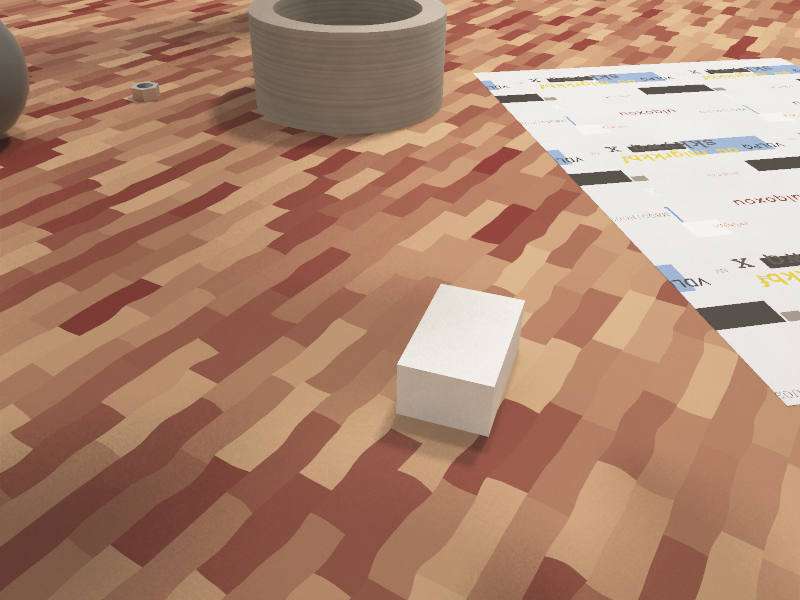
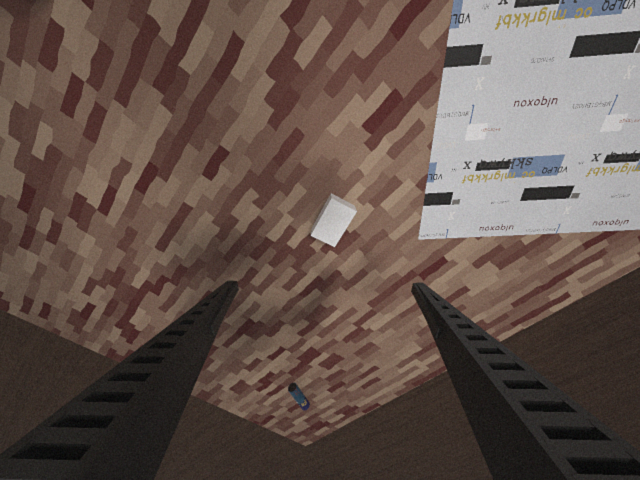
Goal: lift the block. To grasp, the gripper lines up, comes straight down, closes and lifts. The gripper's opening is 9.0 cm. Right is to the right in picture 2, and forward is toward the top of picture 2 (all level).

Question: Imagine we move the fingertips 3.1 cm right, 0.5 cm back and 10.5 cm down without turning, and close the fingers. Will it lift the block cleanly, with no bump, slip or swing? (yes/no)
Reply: yes

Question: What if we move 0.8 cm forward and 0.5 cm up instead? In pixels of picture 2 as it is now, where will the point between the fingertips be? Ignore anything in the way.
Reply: (324, 279)

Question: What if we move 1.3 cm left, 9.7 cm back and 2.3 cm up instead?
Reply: (302, 433)

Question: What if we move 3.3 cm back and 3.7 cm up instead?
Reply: (323, 399)

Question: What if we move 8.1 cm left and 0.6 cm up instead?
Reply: (164, 291)

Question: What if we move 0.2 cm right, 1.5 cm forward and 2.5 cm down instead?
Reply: (328, 238)

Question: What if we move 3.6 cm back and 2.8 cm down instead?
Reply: (324, 302)

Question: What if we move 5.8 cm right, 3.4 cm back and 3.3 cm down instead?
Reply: (405, 296)

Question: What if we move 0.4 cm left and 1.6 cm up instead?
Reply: (315, 308)
